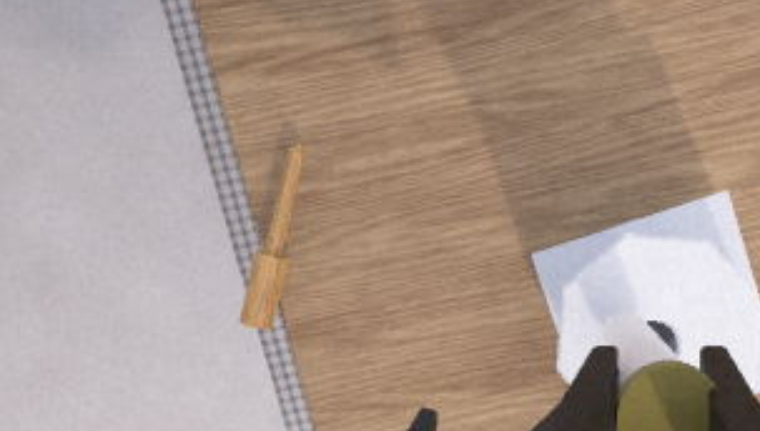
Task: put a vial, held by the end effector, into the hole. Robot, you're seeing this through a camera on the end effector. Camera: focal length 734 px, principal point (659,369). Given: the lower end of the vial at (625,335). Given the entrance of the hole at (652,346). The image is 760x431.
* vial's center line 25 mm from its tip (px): (632,347)
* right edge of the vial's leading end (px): (646,334)
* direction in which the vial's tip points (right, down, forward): [-0.11, -0.17, 0.98]
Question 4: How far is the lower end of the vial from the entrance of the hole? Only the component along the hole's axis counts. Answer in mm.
Hard to tell from nearly end-on: about 0 to 21 mm. A side view would settle it.
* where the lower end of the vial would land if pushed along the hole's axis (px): (626,332)
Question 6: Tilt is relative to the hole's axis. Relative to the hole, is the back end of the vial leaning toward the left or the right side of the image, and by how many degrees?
Toward the right side, 7 degrees
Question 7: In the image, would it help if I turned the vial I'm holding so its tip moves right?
Yes
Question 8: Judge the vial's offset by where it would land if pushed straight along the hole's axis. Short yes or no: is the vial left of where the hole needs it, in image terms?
Yes
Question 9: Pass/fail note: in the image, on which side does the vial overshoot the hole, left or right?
Left
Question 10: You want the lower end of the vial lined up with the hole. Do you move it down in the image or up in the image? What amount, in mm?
3.9 mm down
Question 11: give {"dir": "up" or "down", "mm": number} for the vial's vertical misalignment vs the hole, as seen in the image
{"dir": "up", "mm": 3.9}
